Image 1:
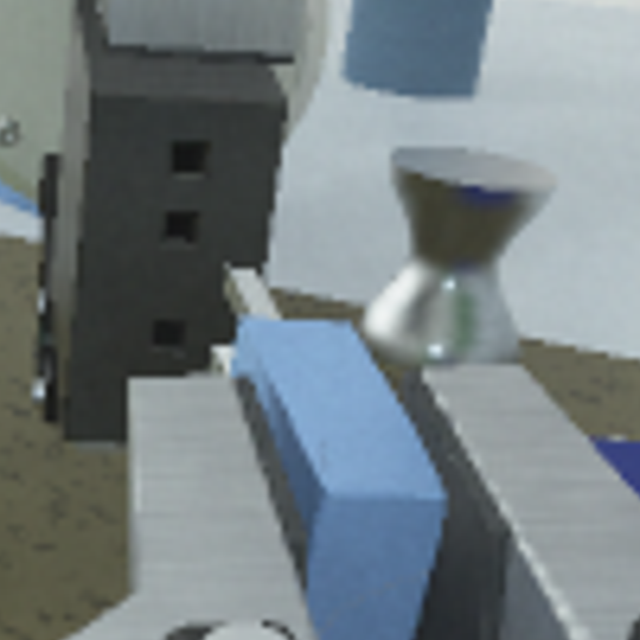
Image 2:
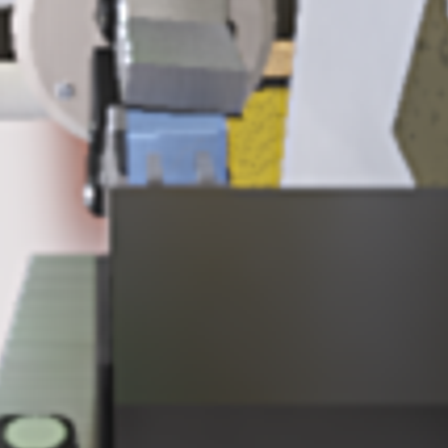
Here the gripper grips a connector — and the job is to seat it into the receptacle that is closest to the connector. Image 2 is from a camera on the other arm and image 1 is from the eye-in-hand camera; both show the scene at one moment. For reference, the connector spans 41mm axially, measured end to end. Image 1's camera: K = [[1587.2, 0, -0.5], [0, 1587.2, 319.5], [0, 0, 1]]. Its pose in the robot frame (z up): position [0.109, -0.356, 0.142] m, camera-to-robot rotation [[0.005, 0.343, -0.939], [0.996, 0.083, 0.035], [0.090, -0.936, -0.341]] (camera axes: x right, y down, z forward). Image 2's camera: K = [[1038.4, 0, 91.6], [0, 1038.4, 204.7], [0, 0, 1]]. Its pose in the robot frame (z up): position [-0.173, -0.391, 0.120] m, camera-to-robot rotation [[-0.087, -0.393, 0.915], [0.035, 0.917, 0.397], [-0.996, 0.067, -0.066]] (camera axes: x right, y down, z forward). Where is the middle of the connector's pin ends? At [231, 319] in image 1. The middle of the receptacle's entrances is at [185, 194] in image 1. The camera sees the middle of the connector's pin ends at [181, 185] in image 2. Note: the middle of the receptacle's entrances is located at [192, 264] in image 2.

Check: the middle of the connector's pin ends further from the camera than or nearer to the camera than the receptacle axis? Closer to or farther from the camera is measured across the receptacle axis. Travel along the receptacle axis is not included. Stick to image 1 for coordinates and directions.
Further

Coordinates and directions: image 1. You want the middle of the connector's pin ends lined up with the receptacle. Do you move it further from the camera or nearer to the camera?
Nearer
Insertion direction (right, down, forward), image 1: [0.00, -0.42, 0.91]

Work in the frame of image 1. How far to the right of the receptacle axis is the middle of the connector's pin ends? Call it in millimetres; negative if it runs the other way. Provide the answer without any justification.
0.9

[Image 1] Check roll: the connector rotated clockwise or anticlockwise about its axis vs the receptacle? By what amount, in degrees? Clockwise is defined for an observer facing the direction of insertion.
3° clockwise

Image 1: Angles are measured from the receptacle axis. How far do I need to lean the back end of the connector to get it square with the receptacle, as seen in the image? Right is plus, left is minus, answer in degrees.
-4°

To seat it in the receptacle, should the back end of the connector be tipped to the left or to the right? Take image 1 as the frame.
left

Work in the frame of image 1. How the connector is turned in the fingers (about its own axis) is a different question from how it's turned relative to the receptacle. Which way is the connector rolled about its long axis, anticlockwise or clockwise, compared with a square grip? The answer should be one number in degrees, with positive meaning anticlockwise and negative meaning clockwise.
-8

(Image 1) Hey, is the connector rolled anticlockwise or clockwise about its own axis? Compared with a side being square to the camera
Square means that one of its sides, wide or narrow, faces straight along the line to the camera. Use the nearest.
Clockwise
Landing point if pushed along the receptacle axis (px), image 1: [196, 203]
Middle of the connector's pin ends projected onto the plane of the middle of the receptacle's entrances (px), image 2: [199, 273]
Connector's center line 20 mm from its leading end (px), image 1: [287, 435]
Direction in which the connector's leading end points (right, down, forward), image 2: [-0.04, 0.30, -0.95]
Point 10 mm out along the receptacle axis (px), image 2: [186, 231]

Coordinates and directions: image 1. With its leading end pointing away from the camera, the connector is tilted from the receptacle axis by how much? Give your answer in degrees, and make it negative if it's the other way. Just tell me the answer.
-4
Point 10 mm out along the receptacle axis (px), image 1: [195, 229]
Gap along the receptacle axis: 29.6 mm
